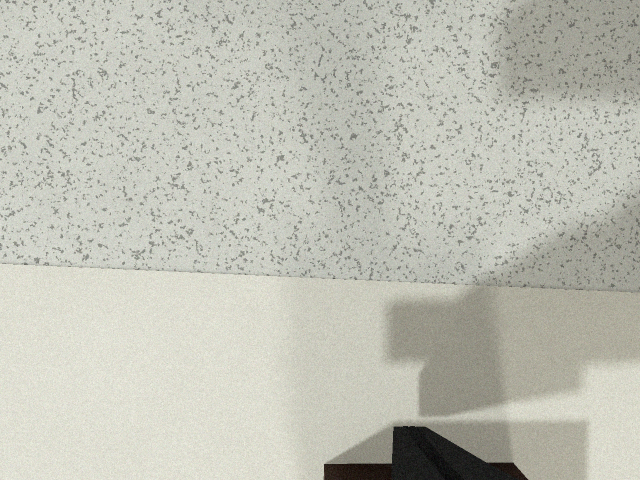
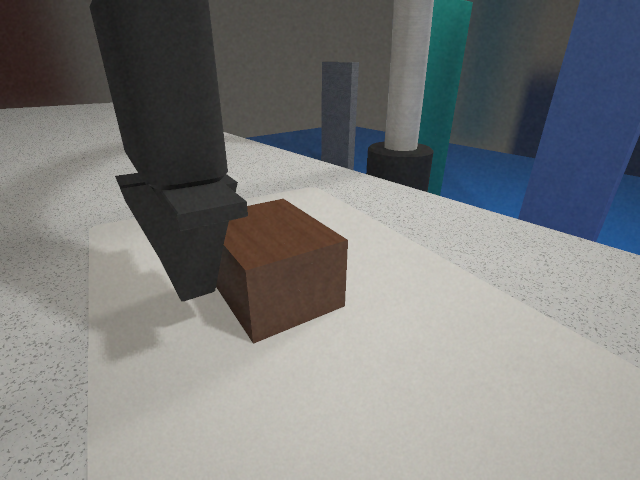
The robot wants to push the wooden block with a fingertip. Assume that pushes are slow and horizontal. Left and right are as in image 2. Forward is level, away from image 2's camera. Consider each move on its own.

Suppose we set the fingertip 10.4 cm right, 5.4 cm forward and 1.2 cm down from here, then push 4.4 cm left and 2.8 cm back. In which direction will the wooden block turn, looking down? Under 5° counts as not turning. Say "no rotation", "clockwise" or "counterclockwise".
clockwise

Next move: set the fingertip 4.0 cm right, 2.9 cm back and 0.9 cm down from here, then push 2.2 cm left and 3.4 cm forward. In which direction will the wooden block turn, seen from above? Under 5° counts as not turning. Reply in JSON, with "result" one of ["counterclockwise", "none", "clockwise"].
{"result": "clockwise"}

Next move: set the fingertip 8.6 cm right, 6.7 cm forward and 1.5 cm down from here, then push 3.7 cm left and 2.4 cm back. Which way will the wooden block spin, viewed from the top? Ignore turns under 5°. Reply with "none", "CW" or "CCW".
none

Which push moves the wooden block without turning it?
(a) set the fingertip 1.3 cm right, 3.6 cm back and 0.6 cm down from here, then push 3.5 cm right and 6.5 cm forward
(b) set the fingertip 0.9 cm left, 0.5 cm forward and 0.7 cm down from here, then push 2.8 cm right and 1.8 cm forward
(b)

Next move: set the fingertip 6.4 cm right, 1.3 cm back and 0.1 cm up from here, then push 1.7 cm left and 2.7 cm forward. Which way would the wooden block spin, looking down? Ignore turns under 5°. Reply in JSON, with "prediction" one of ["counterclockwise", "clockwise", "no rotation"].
{"prediction": "no rotation"}

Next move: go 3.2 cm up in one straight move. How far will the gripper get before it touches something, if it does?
All the way

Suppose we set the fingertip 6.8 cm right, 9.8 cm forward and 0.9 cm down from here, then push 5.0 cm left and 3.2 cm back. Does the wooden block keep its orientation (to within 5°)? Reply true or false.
false

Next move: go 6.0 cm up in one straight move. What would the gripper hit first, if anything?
Nothing

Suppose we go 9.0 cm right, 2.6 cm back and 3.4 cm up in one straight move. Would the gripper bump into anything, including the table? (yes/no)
yes
